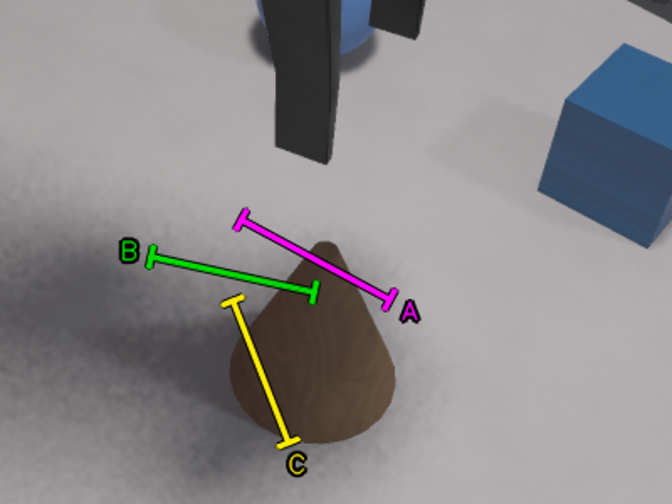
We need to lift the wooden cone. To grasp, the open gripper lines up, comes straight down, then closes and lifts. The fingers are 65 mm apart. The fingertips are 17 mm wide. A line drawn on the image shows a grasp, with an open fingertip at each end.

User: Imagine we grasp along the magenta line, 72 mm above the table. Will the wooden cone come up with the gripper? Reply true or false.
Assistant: true
